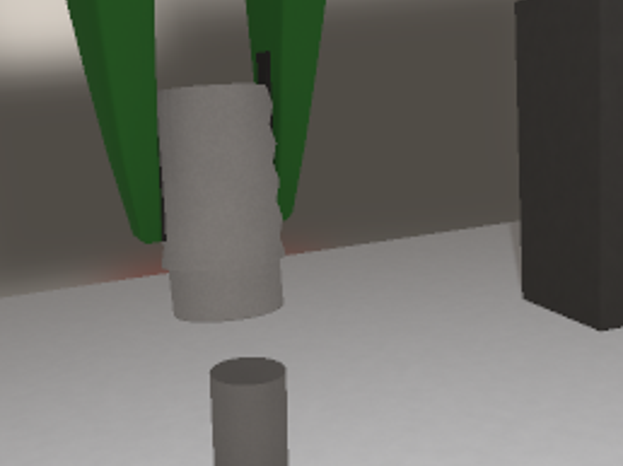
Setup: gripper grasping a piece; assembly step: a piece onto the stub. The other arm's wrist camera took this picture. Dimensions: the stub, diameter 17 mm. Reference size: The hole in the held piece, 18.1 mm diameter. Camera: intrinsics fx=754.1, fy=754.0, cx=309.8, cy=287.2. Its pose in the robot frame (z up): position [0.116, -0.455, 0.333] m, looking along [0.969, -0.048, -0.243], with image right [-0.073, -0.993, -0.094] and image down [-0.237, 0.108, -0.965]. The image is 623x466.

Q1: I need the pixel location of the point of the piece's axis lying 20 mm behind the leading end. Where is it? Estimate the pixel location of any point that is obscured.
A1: (219, 218)
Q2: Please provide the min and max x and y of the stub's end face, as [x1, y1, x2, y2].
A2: [209, 356, 286, 385]
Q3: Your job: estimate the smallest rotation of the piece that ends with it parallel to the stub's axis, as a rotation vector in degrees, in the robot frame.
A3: [4, -5, 0]
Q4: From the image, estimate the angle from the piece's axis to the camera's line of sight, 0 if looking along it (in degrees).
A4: 78 deg
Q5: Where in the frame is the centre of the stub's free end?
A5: (248, 370)
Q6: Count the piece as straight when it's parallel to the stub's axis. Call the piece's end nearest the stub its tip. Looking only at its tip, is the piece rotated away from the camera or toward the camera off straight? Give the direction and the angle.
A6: Toward the camera, 5°
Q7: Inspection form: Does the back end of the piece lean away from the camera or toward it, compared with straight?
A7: The back end leans 5° away from the camera.
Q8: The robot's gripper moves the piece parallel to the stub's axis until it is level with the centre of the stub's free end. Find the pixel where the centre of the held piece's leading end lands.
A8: (231, 368)
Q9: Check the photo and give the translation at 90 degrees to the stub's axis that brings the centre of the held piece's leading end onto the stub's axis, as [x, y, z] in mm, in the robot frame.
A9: [-1.8, -3.7, -0.3]
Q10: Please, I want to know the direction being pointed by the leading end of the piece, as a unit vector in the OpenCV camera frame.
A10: [0.08, 0.98, 0.19]
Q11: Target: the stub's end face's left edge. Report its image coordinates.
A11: (209, 372)
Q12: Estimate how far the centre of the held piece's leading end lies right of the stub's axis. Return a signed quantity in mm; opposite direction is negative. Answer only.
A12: -4
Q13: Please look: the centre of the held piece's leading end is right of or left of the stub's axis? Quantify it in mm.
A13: left, 4 mm
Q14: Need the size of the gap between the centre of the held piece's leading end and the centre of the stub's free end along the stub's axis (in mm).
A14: 14 mm
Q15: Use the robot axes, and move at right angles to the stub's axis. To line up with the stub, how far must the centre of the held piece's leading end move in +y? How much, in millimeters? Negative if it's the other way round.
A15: -4
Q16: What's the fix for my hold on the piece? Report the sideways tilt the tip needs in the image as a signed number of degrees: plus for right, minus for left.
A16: -4°
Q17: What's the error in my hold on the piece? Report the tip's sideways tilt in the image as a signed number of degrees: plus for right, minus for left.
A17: 4°
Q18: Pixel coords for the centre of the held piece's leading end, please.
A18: (229, 309)
